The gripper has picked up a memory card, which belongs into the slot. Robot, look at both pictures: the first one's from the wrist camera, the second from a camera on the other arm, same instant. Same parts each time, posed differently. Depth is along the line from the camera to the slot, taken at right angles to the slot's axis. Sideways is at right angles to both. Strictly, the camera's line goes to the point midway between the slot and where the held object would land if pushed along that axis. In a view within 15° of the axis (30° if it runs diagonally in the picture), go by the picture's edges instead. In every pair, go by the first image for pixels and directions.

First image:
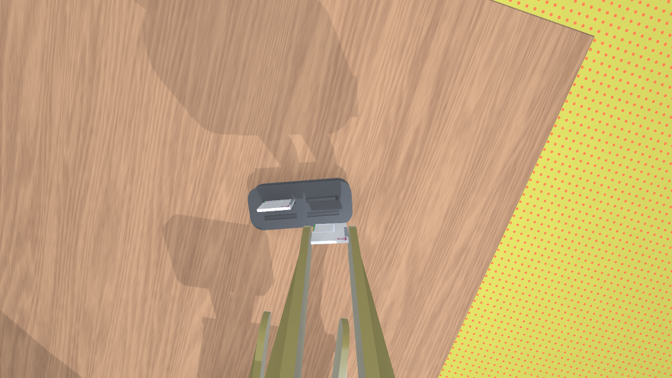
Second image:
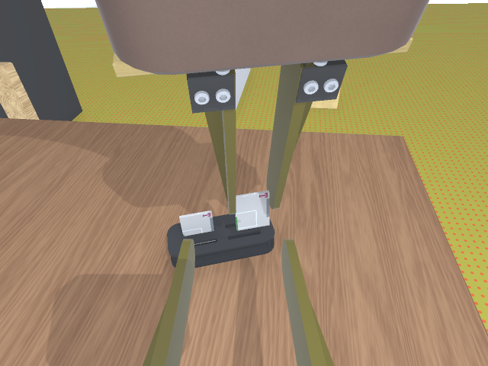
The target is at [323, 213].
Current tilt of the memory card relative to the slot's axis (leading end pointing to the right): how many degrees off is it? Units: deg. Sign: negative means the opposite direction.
+1
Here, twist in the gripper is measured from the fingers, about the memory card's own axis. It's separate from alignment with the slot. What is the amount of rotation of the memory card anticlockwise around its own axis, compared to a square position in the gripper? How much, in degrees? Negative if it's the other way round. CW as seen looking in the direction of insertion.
+3
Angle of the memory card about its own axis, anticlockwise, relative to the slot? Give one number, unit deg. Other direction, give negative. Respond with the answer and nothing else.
-2
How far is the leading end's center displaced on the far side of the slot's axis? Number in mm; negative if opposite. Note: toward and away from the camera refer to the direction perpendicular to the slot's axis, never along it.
+4.5
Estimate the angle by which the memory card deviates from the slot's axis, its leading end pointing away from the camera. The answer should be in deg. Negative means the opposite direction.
0
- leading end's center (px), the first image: [330, 224]

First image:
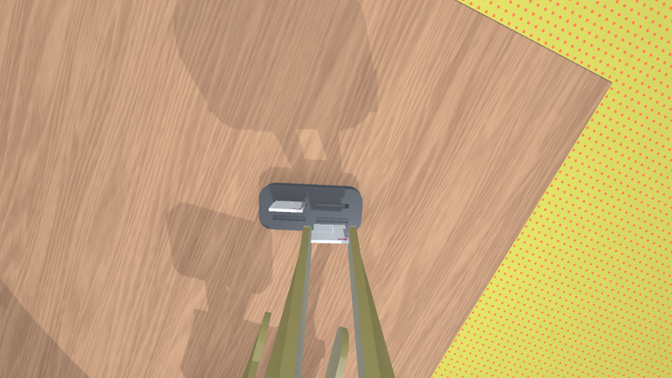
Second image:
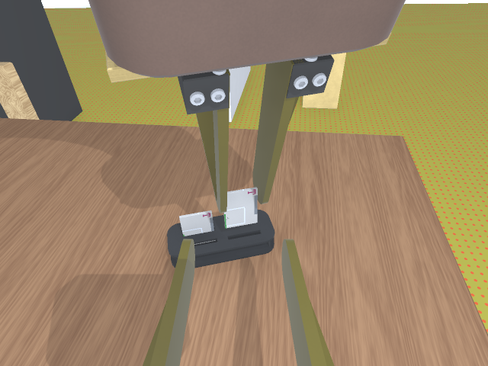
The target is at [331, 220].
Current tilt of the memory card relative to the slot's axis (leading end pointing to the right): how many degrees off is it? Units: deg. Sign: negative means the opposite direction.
-1
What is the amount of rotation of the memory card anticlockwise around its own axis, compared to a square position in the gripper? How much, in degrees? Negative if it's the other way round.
-2
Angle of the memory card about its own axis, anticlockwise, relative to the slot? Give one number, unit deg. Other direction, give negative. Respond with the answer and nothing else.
+1
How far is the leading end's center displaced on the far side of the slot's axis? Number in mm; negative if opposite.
+0.4
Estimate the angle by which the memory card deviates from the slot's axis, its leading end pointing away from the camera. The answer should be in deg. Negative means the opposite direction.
+2
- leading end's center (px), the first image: [328, 225]

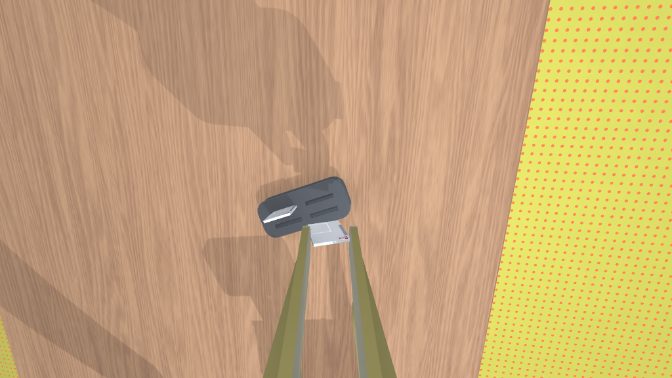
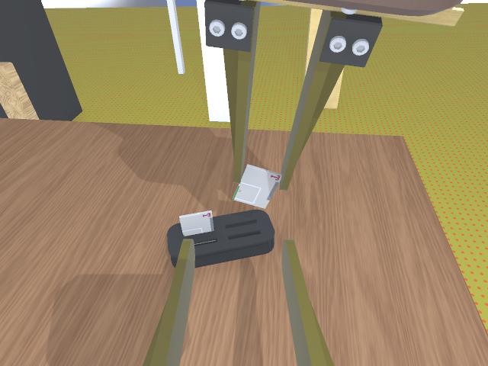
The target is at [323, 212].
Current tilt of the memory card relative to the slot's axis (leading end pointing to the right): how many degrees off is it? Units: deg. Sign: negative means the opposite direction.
-19
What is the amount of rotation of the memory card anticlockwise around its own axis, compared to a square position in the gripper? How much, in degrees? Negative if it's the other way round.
+3
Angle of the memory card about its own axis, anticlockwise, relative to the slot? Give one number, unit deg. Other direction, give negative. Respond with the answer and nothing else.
-17
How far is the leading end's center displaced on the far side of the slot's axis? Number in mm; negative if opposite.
-2.9
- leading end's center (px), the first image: [322, 223]

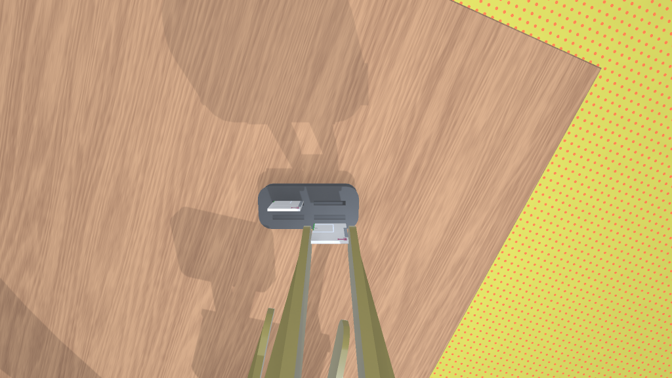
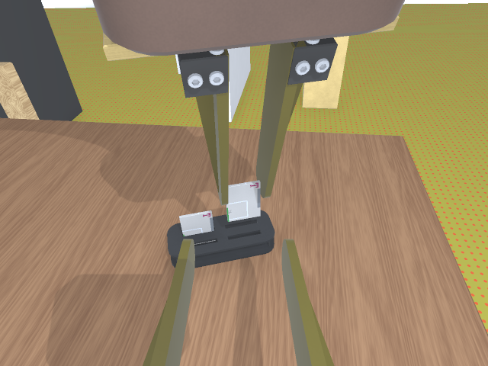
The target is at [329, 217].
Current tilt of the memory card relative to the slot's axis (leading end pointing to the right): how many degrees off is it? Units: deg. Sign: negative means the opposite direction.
0
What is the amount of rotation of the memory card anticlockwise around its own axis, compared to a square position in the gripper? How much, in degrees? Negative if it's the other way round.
0
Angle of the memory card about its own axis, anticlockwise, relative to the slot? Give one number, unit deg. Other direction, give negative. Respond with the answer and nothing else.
0
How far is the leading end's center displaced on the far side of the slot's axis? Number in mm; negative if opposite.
0.0
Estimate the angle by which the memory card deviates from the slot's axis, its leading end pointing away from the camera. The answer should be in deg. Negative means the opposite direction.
0
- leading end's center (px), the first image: [329, 224]

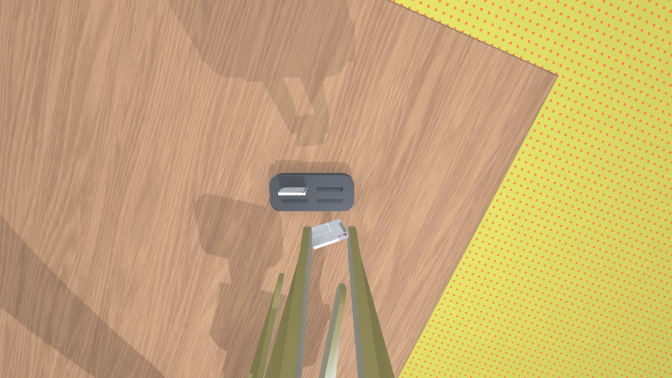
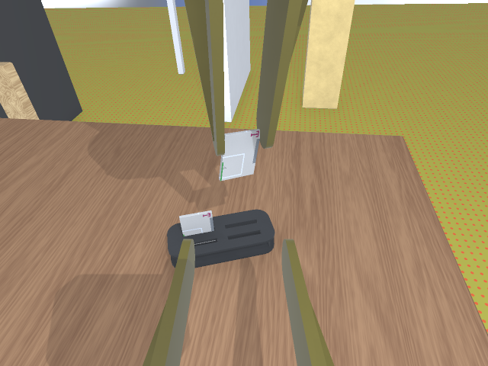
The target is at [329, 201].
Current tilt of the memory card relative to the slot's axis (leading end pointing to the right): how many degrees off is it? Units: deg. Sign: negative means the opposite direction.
-10
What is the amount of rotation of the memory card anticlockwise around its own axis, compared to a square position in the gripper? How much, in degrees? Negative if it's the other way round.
+16
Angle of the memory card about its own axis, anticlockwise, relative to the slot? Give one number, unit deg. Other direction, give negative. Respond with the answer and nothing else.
+16
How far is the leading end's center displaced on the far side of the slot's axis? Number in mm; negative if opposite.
+2.8
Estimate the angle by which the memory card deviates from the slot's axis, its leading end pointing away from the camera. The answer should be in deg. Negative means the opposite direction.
+1
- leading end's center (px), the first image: [324, 225]
